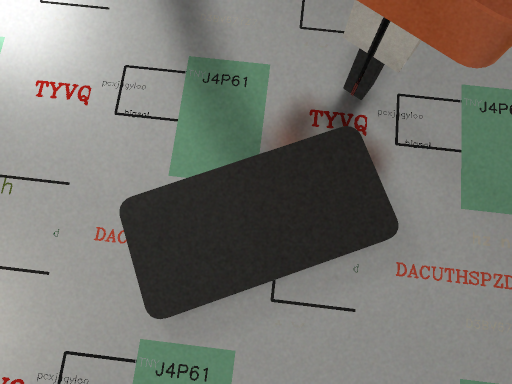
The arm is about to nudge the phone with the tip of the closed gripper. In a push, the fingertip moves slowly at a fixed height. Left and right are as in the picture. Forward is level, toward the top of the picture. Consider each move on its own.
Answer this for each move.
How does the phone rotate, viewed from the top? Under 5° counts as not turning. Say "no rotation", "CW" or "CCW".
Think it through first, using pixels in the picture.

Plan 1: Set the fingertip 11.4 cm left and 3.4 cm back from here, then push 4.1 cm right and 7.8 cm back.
Center of mass: [258, 218]
Path: [188, 134] to [250, 253]
Looking along the push, its line passes 1.4 cm right of the center of mass.
Pushing on the right turns it counterclockwise.
Answer: CCW

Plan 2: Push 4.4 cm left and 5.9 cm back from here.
Center of mass: [258, 218]
Path: [358, 86] to [294, 170]
The line of the push goes through the center of mass.
The fingertip meets that side 56° from head-on, so it slides along it, and the force ends up left of the center of mass.
That turns it clockwise.
Answer: CW
